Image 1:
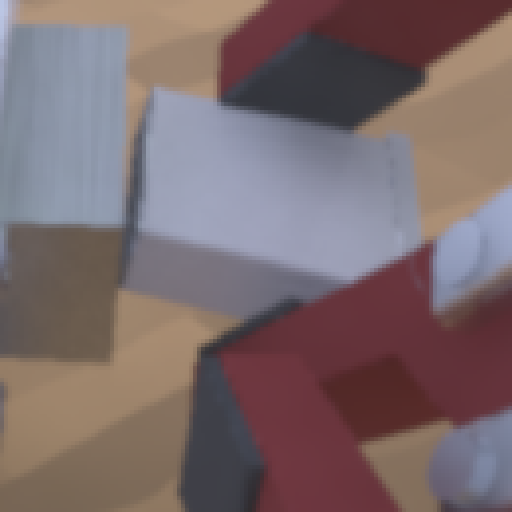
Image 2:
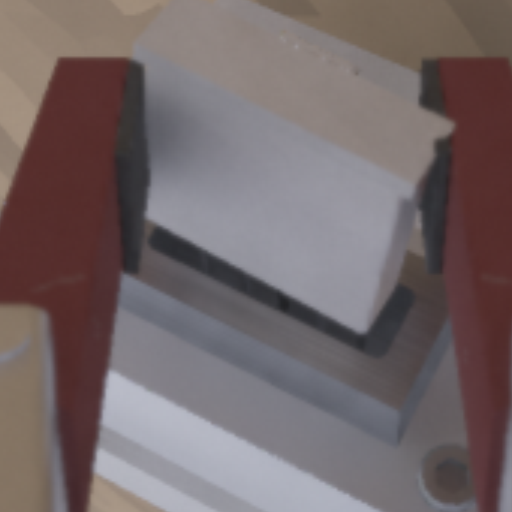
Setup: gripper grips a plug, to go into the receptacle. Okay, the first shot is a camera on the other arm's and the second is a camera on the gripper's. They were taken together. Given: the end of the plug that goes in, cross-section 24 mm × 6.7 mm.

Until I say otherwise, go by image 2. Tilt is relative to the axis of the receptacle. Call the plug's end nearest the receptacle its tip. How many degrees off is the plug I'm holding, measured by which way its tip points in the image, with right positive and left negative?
-9.2°

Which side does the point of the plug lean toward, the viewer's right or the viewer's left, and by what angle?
The viewer's left, 9.2°

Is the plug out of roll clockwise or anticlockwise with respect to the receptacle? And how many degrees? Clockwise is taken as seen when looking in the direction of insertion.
clockwise, 1.3°

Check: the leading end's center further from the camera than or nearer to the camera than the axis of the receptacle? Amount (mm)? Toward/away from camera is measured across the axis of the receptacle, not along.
further, 1.6 mm

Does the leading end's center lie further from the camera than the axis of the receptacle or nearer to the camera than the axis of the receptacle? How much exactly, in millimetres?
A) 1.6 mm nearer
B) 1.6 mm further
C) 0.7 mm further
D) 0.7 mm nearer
B

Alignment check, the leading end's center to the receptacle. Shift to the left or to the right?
right

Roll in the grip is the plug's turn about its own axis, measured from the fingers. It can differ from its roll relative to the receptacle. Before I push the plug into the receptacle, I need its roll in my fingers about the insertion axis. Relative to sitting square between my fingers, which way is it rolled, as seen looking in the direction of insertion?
Clockwise

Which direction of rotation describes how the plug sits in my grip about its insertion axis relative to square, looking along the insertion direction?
Clockwise

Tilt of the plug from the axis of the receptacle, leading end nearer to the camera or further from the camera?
nearer

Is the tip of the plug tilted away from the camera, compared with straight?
No
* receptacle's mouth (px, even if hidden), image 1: [120, 187]
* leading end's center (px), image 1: [134, 183]
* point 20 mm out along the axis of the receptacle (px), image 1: [358, 195]
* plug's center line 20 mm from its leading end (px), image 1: [359, 236]
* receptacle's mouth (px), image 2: [279, 268]
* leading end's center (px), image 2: [265, 248]
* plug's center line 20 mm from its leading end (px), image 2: [288, 112]
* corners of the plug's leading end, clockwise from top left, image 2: [174, 165], [397, 283], [364, 337], [135, 214]
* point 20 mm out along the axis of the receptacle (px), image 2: [268, 167]
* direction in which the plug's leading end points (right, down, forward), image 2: [-0.10, 0.63, 0.77]
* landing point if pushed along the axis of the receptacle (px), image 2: [266, 254]
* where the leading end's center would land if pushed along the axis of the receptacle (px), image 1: [119, 182]

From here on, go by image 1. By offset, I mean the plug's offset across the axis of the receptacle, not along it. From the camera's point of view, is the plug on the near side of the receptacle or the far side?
The far side.

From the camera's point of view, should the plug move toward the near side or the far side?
Toward the near side.
